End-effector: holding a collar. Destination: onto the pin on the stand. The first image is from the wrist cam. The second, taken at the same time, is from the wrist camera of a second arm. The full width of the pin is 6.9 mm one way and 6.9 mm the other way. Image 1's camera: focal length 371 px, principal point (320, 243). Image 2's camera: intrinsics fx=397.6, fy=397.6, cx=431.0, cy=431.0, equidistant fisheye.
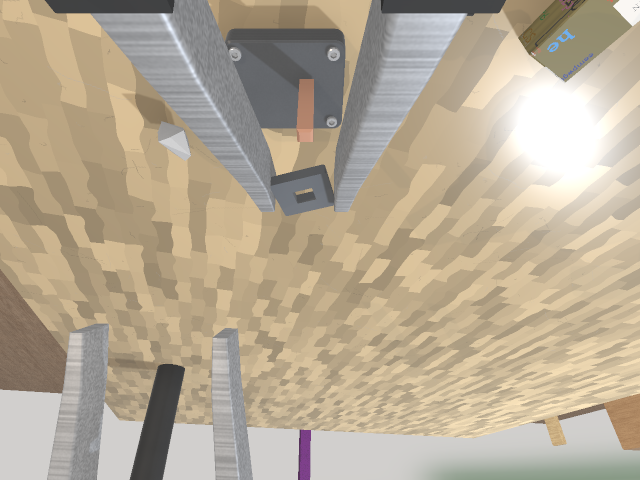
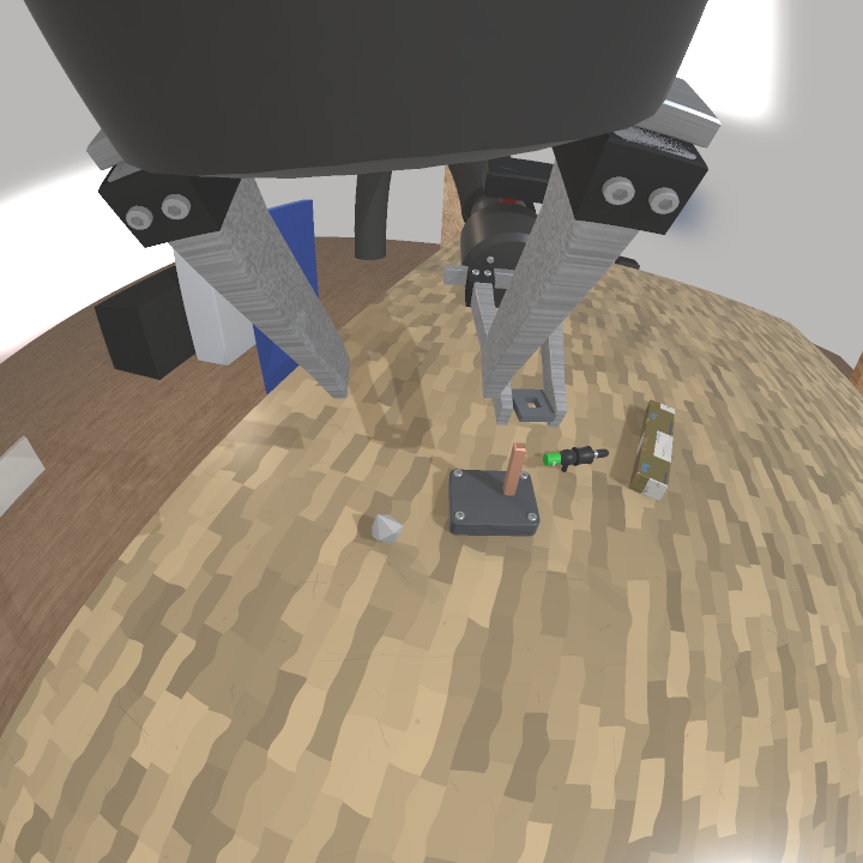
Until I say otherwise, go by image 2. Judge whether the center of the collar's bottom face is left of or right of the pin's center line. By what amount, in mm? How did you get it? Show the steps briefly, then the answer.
Leading end at (530, 408), pin at (520, 445)
Gap along the axis ≈ 27.9 mm
Pushed straight on, it lands at (520, 447)
Its miss has a component of 0.9 px right
Scale that way ≈ 1.72 px/mm
Offset = 0.9 / 1.72 = 0.5 mm
Answer: Right, 0.5 mm
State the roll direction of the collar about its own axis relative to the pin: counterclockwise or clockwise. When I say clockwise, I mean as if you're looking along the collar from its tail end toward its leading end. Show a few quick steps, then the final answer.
Across its leading end, its midline runs from (512, 408) to (546, 408)
Matched to the pin, that would run from (511, 405) to (548, 411)
So it's rolled about 12° counterclockwise
Answer: Counterclockwise
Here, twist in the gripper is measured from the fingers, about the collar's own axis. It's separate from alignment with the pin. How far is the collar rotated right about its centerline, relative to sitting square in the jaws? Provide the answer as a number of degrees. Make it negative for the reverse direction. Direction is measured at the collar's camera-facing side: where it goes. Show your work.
Across its leading end, its midline runs from (512, 408) to (546, 408)
Square in the fingers, that would run from (511, 405) to (548, 411)
So it's rolled about 12° right
Answer: 12
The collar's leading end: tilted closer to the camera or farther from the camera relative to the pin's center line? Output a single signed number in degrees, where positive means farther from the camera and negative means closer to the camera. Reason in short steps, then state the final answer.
Leading end at (530, 408)
10 mm back along its center line: (536, 394)
If it were straight, that would be at (533, 392)
The difference has a component of 0.8 px closer to the camera
At about 1.0 px/mm, that's 0.8 / 1.0 = 0.8 mm
Its tail end leans asin(0.8 / 10) = 5° that way, so its leading end points farther from the camera
Answer: 5
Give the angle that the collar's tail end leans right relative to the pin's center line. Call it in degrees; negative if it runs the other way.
9
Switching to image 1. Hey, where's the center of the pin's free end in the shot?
(304, 137)
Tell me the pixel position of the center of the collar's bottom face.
(303, 187)
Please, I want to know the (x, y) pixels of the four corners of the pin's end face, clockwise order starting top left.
(299, 132), (310, 132), (310, 141), (299, 141)
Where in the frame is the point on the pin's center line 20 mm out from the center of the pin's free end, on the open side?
(303, 169)
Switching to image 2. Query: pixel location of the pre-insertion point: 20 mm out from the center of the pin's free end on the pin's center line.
(526, 418)
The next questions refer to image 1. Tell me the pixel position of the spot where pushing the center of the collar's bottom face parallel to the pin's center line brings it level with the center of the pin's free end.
(305, 140)
